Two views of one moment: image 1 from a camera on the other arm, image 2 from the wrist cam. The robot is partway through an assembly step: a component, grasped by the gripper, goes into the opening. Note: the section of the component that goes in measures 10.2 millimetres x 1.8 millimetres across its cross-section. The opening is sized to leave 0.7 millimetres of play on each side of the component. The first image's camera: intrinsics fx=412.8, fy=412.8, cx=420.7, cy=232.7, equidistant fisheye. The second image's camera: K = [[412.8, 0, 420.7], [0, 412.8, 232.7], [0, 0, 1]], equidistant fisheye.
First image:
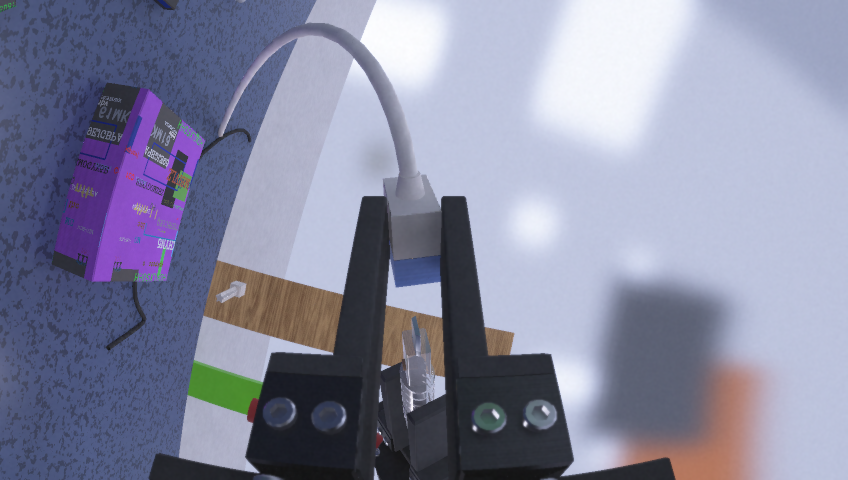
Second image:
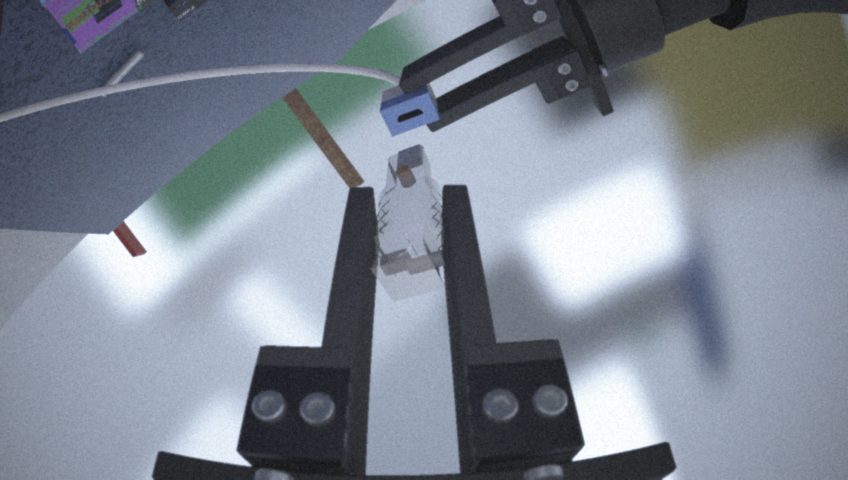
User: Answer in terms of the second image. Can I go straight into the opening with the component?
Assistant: Yes. It's lined up and straight, so guide it straight in.
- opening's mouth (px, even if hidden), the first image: (412, 261)
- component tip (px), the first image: (415, 325)
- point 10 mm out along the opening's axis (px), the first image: (413, 286)
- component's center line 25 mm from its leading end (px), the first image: (417, 367)
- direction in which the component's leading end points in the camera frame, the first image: [-0.01, -0.82, -0.57]
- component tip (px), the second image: (409, 149)
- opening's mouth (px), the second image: (409, 115)
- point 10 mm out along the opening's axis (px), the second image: (409, 125)
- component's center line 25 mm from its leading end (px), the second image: (409, 189)
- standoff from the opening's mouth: 29.2 mm
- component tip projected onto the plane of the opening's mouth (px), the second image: (409, 116)
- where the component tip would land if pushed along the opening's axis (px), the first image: (413, 261)
